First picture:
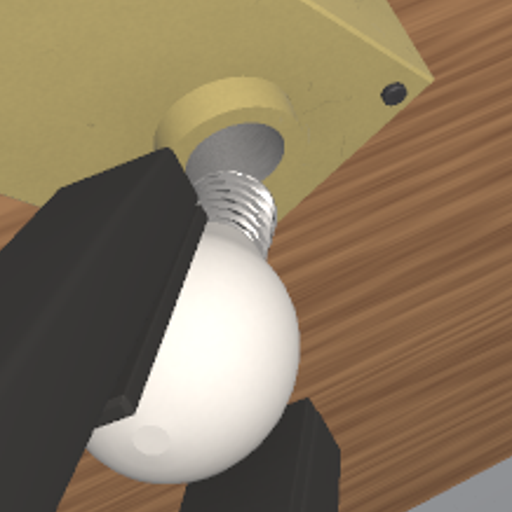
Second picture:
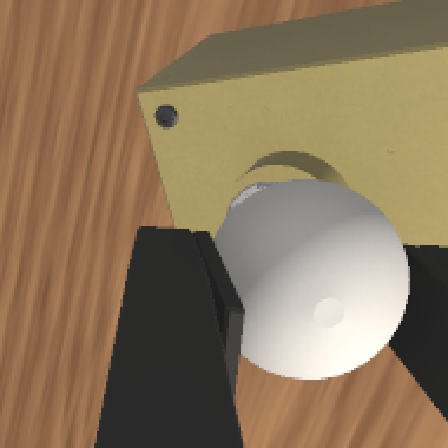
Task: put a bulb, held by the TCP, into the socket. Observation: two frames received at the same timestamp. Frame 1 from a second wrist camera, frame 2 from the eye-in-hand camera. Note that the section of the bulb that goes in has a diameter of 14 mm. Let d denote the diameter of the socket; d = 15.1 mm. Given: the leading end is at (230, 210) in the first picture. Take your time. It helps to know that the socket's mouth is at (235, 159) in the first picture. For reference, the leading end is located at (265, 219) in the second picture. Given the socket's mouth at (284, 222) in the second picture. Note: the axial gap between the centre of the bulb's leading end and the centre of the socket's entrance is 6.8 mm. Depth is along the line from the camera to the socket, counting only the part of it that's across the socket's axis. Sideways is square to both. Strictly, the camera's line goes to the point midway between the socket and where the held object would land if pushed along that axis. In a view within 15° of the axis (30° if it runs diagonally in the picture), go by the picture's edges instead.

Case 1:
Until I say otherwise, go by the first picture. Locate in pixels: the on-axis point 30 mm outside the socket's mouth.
(299, 329)
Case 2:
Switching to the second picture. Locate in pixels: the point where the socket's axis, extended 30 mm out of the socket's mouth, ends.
(217, 307)
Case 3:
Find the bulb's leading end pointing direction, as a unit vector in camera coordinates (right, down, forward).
[-0.02, -0.25, 0.97]
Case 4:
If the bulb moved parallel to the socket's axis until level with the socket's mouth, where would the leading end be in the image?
(279, 203)
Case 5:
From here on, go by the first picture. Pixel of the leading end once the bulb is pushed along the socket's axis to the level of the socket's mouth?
(218, 175)
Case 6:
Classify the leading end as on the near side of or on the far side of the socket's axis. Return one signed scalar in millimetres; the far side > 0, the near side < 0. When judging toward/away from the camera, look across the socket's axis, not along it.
2
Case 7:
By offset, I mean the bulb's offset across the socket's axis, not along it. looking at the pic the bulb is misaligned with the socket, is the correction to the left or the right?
to the right
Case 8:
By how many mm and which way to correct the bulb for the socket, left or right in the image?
3 mm right
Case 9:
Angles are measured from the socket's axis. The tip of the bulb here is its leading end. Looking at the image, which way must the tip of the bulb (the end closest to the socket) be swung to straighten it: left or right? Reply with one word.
left
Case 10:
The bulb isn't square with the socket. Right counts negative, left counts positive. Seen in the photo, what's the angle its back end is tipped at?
19.8°
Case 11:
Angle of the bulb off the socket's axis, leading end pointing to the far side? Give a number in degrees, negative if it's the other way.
25.8
